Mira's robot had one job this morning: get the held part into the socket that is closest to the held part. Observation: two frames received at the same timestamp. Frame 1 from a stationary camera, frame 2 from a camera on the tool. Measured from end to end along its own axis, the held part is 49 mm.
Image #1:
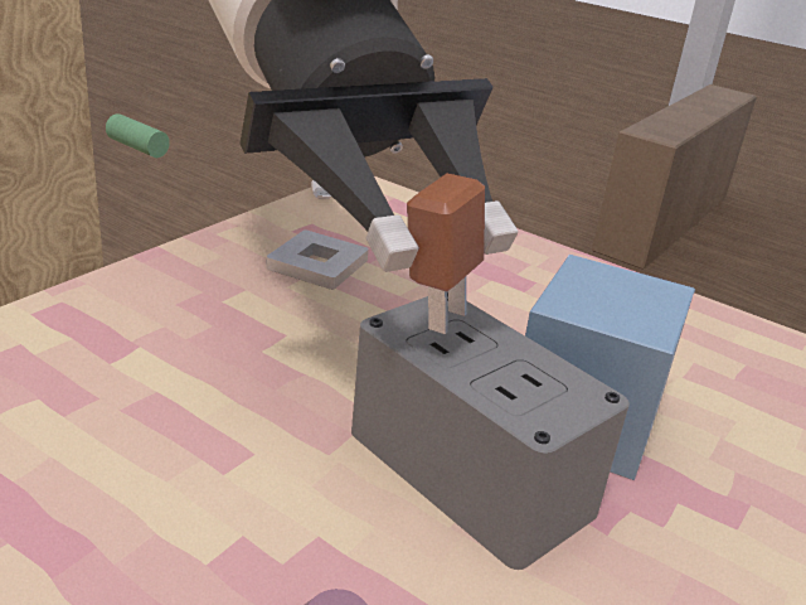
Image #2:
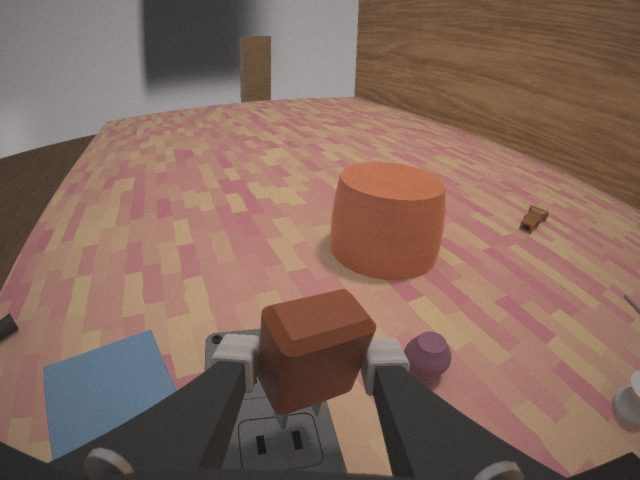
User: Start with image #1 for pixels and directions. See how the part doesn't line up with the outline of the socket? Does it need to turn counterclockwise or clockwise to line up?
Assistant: clockwise

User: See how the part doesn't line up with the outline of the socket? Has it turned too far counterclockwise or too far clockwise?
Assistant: counterclockwise

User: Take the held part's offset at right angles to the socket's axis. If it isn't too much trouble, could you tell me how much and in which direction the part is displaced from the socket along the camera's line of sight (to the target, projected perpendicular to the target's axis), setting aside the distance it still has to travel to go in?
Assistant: 7.4 mm toward the camera

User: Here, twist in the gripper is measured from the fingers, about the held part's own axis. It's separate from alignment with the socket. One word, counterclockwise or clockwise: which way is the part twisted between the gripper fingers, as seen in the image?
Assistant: counterclockwise

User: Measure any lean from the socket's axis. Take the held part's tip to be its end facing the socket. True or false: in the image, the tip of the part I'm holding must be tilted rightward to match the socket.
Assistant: False

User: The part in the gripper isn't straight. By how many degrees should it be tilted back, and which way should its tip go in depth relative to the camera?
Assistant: 3°, tip toward the camera

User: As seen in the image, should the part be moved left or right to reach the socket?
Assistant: Right

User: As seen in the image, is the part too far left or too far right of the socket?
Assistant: Too far left

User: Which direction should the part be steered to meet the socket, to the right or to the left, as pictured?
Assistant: It should be steered to the right.
